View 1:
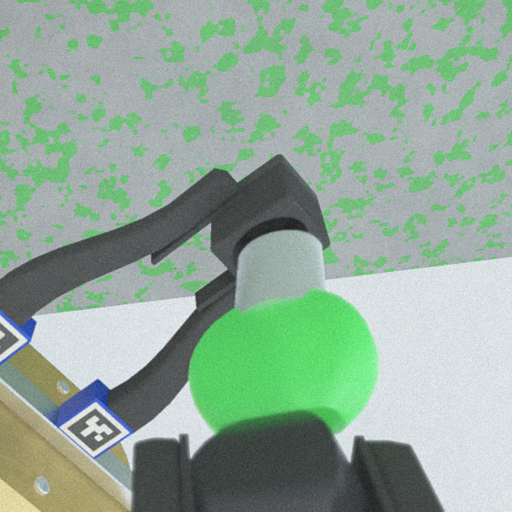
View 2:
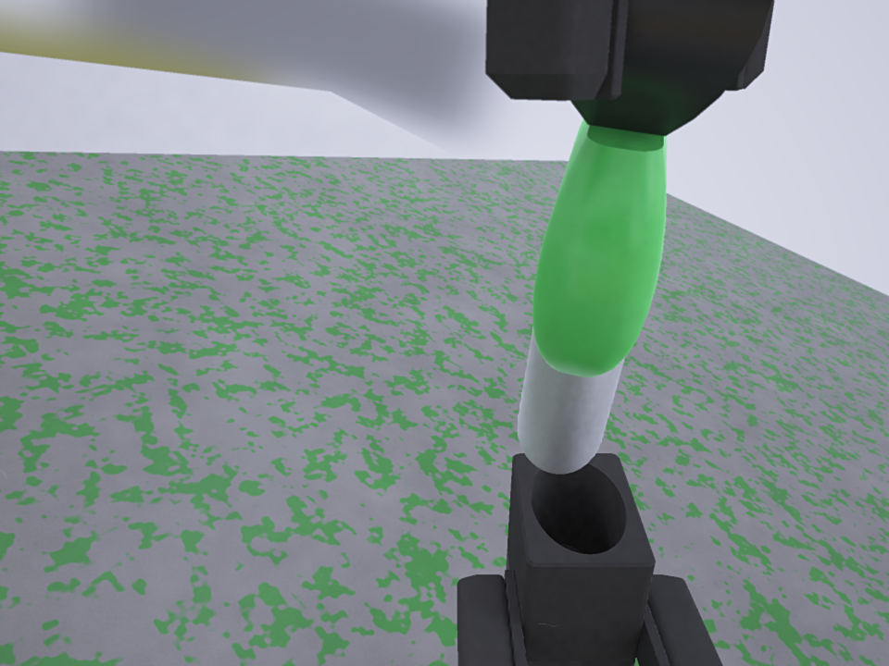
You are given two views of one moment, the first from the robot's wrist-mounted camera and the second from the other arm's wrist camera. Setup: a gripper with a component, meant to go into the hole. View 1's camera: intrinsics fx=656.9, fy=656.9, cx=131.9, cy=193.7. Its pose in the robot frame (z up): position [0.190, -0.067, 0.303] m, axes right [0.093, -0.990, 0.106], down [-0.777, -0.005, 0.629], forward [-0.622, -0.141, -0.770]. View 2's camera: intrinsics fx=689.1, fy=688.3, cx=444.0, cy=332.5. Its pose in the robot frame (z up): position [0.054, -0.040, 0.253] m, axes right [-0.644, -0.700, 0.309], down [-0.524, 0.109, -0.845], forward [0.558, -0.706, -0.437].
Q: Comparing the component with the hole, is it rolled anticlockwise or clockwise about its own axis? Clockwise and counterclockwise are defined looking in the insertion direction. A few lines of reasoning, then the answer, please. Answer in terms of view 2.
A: Across its tip, its midline runs from [519, 419] to [599, 437]
Matched to the hole, that would run from [519, 426] to [598, 430]
So it's rolled about 15° clockwise
Answer: clockwise
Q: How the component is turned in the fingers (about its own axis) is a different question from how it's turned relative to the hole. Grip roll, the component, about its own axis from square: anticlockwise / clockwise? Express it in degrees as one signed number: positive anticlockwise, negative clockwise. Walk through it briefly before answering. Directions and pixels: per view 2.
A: Across its tip, its midline runs from [519, 419] to [599, 437]
Square in the fingers, that would run from [527, 408] to [593, 449]
So it's rolled about 28° anticlockwise
Answer: 28
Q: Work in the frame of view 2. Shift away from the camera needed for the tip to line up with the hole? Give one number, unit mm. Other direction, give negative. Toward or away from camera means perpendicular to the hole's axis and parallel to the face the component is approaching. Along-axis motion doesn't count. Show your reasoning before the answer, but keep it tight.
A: View 2: tip at [559, 428], hole at [577, 502]
View 1: tip at [279, 252], hole at [269, 247]
Let g be the gap along the axis, d the offset away from view 2's camera, and s the offset to the right in view 2
s ≈ -3.8 mm
In view 2 it looks 10.0 mm out along the axis: 0.75 g + 0.66 d + 0.02 s = 10.0
In view 1 it looks 2.0 mm across the axis (right is positive): 0.95 d + 0.31 s = 2.0
Solving: g = 10.5 mm, d = 3.3 mm
Answer: -3.3
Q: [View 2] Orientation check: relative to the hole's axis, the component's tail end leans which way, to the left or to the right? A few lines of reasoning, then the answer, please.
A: Tip at [559, 428]
50 mm back along its center line: [636, 79]
If it were straight, that would be at [594, 65]
The difference has a component of 42.8 px to the right
At about 9.54 px/mm, that's 42.8 / 9.54 = 4.5 mm
Its tail end leans asin(4.5 / 50) = 5° that way, so its tip points to the left
Answer: right
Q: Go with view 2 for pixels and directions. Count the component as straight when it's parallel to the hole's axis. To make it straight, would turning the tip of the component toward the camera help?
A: Yes
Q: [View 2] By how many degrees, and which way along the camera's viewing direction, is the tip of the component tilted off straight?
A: 7° away from the camera
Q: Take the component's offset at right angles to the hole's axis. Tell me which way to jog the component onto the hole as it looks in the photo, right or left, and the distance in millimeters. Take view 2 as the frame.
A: Right, 3.8 millimeters
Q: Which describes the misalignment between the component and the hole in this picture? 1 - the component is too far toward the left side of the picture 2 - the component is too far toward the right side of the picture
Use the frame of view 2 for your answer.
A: 1
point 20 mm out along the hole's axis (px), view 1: [275, 295]
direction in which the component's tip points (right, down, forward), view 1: [0.18, -0.56, 0.81]
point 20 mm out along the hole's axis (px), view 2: [591, 389]
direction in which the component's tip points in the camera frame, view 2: [-0.06, 0.80, 0.59]
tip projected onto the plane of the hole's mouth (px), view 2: [553, 484]
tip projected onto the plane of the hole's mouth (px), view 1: [275, 229]
